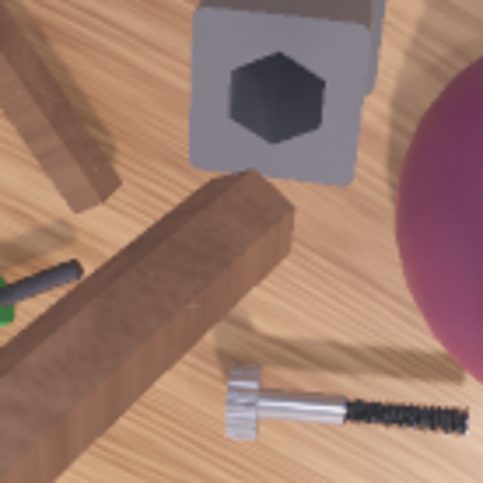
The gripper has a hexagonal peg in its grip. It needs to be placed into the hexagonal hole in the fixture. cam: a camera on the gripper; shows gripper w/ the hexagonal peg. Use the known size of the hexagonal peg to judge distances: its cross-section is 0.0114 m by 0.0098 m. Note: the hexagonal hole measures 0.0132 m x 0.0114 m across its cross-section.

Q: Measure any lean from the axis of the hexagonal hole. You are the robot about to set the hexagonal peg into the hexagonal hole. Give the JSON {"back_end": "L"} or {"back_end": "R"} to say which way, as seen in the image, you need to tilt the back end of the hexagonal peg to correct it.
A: {"back_end": "R"}

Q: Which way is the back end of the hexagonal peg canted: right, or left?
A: It's canted left.

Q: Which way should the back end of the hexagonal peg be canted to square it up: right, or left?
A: It should be canted right.
